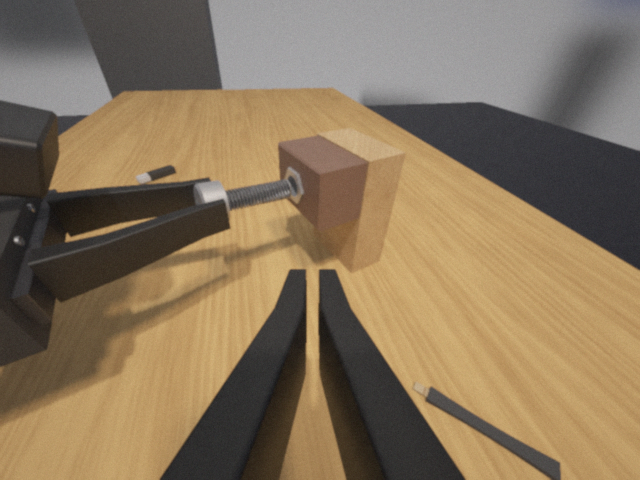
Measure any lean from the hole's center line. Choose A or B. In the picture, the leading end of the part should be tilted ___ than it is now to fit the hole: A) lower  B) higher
B

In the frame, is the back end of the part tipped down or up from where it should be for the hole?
up

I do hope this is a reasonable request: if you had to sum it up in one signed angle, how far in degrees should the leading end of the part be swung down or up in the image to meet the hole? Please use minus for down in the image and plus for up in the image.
+2°

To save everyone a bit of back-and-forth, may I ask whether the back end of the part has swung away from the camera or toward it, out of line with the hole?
Toward

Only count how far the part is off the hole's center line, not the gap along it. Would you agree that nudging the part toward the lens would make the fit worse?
No

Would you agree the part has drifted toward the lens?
No
